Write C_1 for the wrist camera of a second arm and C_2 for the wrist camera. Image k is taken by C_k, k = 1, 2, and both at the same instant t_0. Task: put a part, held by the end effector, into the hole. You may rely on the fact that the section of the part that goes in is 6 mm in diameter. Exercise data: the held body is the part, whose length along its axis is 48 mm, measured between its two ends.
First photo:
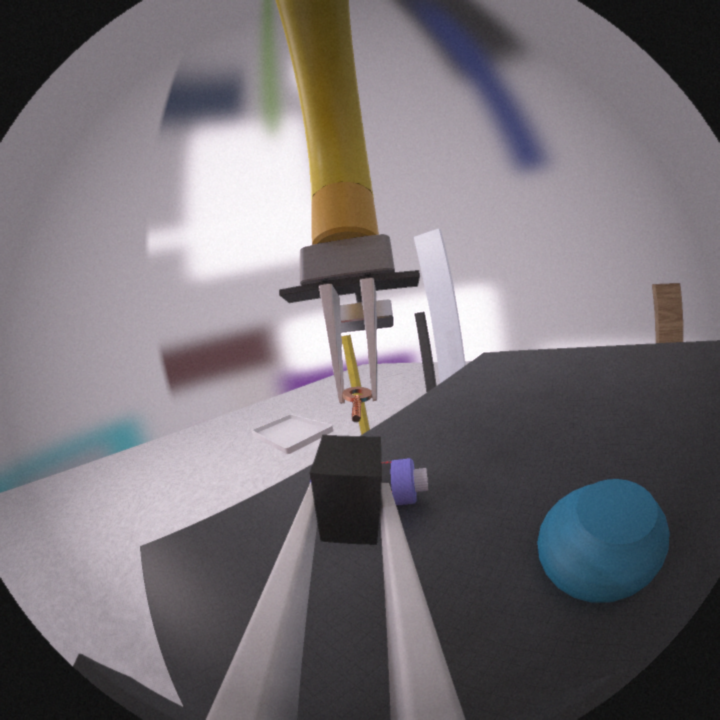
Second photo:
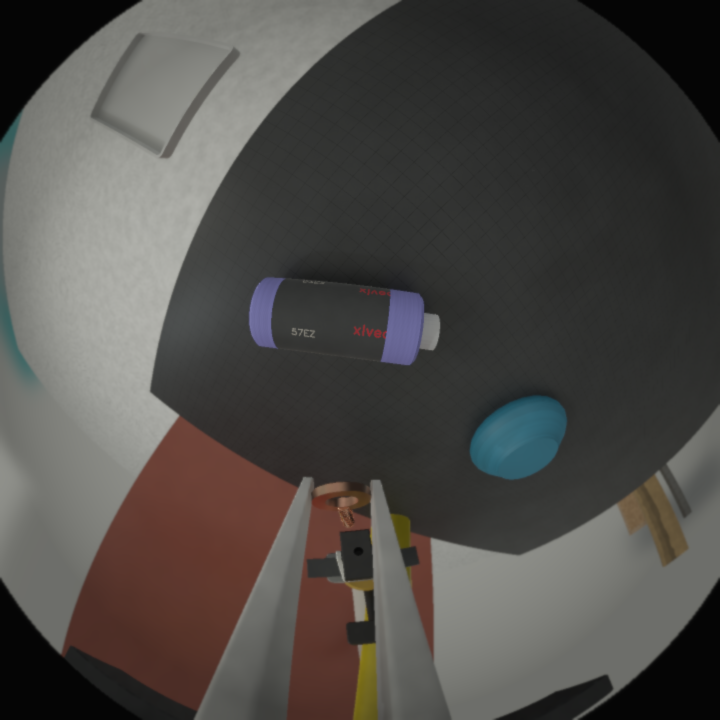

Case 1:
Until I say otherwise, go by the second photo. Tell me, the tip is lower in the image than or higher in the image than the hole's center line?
higher
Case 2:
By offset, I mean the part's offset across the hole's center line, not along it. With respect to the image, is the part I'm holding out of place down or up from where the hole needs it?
up
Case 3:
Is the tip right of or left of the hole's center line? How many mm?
left, 4.4 mm
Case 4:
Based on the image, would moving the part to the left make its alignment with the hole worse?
Yes
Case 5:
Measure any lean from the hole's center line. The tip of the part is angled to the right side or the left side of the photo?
It is angled to the right side.
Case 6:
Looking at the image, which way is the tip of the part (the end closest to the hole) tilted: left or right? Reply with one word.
right
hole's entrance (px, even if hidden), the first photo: [354, 475]
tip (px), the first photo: [355, 418]
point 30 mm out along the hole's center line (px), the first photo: [359, 436]
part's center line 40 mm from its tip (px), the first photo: [357, 393]
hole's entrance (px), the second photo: [358, 551]
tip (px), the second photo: [348, 522]
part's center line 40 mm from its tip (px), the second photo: [340, 495]
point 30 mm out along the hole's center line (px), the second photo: [358, 544]
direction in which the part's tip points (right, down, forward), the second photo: [0.04, 0.77, 0.64]
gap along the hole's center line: 60.1 mm
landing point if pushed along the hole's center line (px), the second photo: [351, 543]
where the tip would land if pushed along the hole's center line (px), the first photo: [346, 486]
